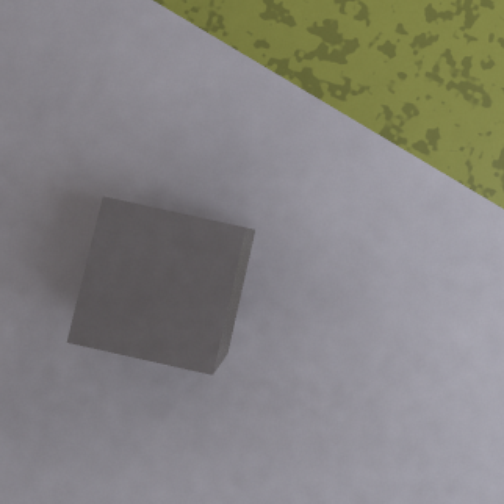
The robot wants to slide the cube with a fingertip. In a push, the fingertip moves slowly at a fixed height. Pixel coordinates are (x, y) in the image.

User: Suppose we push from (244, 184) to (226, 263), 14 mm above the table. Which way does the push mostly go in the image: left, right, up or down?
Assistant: down

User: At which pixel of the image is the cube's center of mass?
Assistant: (170, 280)

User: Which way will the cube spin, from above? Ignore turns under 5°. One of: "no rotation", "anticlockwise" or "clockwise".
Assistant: clockwise
